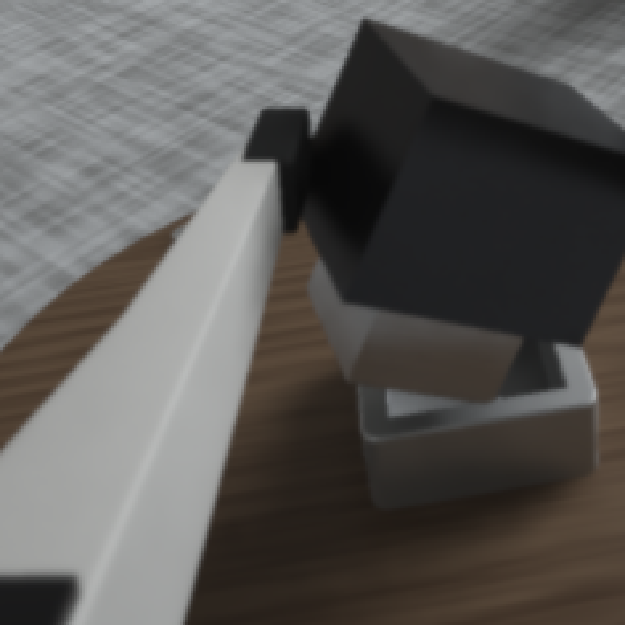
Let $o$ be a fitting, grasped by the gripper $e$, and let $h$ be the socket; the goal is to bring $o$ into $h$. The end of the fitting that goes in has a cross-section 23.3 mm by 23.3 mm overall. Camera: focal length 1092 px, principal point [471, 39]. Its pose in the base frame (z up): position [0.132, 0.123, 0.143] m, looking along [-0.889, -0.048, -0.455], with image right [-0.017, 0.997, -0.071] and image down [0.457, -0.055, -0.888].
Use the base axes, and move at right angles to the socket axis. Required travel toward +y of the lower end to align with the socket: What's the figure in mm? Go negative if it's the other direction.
10
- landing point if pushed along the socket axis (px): [400, 388]
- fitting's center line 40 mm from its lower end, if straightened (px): [363, 115]
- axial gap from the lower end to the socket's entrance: 8 mm
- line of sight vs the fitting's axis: 64°
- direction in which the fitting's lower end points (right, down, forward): [-0.40, 0.90, 0.17]
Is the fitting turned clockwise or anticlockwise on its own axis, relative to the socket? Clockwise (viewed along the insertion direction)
anticlockwise
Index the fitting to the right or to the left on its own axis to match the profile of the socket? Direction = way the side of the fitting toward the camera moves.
left
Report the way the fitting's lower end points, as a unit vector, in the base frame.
[0.26, -0.45, -0.85]
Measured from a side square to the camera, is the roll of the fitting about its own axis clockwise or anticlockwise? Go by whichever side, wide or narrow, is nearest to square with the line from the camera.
anticlockwise
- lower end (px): [394, 348]
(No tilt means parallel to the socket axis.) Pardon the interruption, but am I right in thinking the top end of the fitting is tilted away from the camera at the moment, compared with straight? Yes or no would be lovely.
Yes
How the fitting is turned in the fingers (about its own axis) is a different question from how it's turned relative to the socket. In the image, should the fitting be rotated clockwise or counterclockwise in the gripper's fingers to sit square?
clockwise
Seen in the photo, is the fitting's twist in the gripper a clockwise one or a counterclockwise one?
It's a counterclockwise twist.
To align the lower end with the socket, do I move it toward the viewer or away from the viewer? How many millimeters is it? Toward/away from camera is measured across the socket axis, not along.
away, 9 mm
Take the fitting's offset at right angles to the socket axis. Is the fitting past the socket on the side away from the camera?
No
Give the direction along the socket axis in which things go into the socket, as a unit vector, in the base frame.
[0.00, 0.00, -1.00]
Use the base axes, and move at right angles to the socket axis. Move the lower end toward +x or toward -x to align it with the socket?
-x
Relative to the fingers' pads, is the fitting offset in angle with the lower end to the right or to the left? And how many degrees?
left, 24°
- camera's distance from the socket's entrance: 17.9 cm
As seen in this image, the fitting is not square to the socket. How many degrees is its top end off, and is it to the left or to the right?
29 degrees, to the right
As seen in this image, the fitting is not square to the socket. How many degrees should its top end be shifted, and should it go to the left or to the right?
29 degrees, to the left
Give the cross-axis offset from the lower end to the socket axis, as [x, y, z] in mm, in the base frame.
[-10.1, 9.6, 0.0]
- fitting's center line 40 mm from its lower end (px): [503, 106]
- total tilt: 32°
